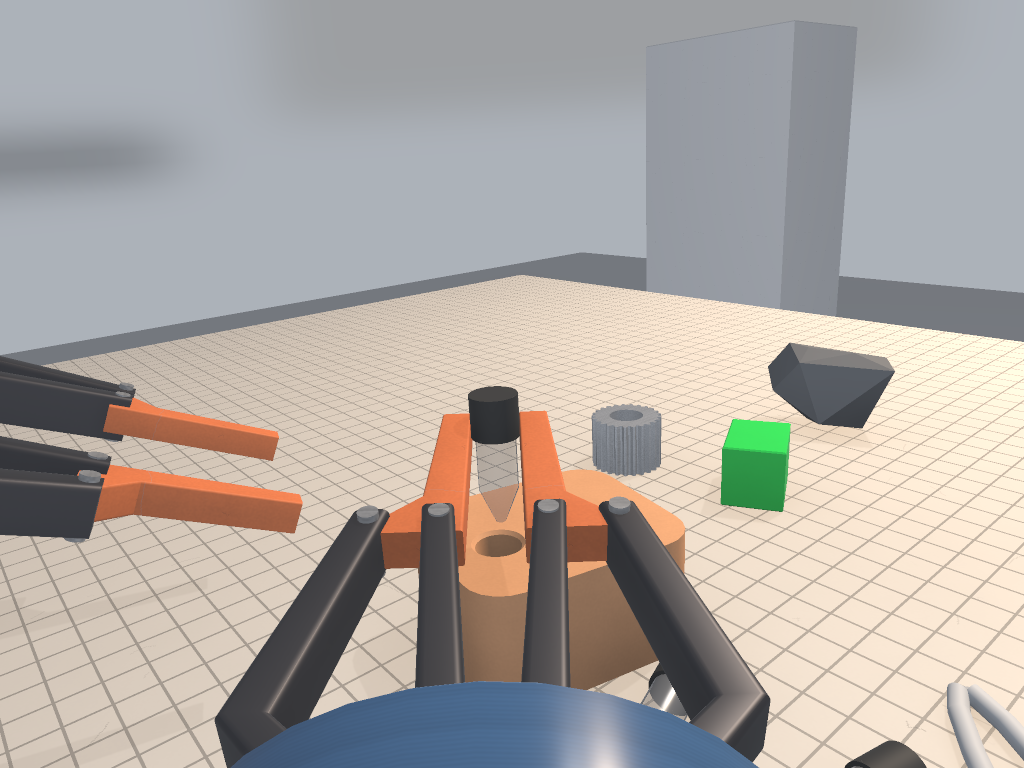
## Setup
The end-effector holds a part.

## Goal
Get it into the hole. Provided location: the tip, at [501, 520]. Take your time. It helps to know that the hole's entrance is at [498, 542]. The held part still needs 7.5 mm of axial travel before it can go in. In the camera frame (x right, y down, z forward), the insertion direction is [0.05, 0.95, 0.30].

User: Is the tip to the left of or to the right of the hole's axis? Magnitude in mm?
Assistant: Right, 1.2 mm
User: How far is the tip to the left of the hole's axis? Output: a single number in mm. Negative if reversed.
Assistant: -1.2
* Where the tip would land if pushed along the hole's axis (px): [502, 543]
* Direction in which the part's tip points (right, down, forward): [0.05, 0.95, 0.30]
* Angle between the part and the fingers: 97°
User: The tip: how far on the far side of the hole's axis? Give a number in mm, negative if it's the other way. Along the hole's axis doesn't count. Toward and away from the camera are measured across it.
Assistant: -0.7
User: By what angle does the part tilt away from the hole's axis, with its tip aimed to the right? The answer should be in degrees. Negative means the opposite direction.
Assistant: 0
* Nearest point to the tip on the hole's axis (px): [496, 519]
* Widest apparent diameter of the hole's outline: 47 px
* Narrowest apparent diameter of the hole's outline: 23 px
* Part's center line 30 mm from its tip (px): [494, 419]
